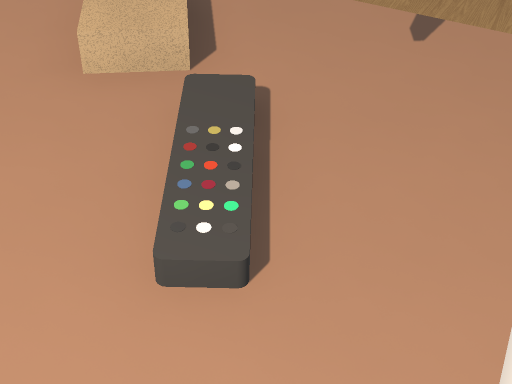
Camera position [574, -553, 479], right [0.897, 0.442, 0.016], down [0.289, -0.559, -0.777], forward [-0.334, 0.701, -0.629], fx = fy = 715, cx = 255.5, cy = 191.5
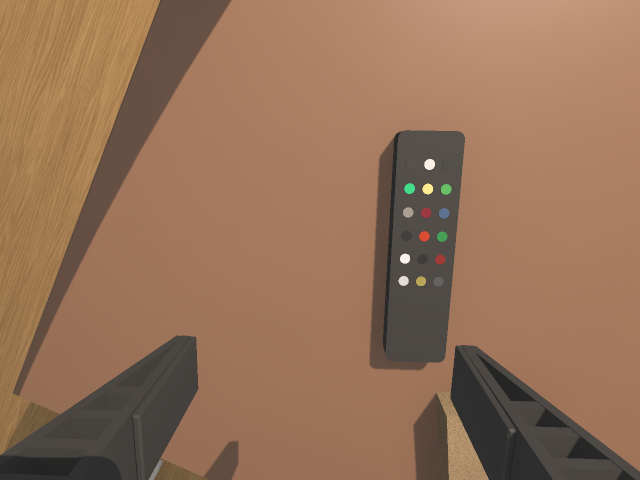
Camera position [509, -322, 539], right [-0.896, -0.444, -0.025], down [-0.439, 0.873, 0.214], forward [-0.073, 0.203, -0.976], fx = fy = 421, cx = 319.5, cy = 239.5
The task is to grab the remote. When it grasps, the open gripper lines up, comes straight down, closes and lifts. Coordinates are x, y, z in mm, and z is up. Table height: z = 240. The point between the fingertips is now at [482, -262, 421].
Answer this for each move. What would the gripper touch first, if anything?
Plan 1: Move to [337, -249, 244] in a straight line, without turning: The remote
